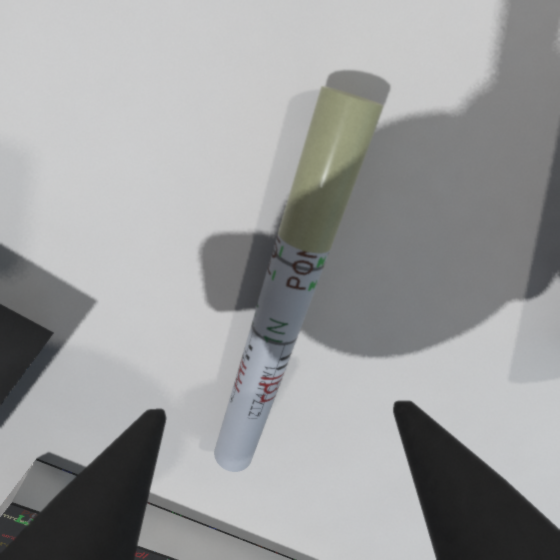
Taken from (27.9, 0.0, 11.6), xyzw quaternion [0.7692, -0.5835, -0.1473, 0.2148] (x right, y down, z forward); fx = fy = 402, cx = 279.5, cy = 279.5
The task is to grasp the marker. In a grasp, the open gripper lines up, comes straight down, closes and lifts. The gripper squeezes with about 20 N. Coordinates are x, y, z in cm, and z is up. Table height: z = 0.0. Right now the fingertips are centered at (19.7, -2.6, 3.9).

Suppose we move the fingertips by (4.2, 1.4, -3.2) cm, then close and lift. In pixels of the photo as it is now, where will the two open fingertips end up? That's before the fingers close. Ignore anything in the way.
(163, 218) and (379, 212)

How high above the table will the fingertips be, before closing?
0.7 cm

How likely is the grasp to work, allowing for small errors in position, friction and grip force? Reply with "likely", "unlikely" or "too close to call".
likely
